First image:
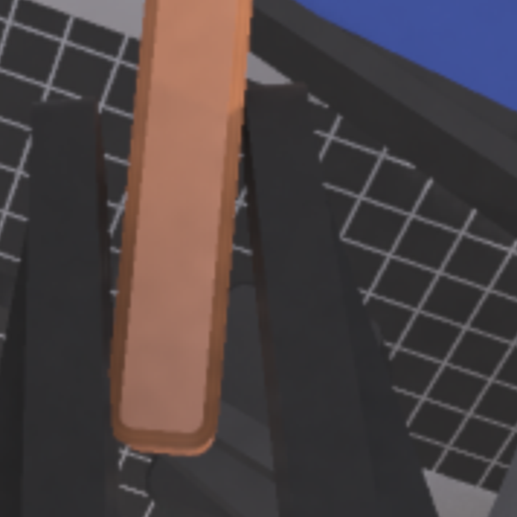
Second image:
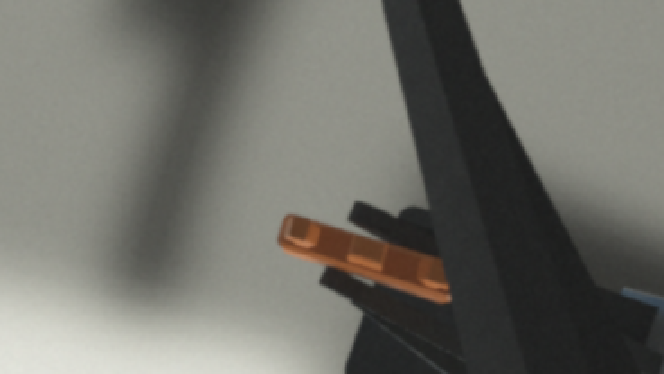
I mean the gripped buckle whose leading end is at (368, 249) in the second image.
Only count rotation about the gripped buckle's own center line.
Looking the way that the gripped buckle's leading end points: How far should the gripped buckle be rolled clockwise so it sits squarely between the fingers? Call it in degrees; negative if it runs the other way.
-9
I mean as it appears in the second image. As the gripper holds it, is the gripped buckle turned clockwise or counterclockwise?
Counterclockwise
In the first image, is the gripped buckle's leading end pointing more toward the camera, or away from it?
Away
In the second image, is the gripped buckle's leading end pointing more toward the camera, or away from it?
Toward
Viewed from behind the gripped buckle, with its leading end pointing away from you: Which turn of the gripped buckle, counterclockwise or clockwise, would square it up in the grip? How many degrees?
9° counterclockwise
